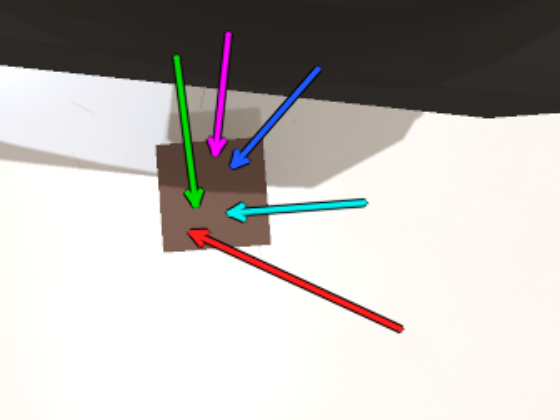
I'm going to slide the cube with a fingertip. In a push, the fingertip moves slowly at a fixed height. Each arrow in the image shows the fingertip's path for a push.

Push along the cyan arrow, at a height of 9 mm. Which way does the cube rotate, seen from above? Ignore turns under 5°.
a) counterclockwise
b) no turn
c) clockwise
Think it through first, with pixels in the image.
The push goes from (364, 202) to (230, 212).
In the image, it goes mostly left.
The center of mass is at (212, 190).
The push's line passes below the center of mass.
Pushing left, below the center of mass, turns it clockwise.
Answer: c
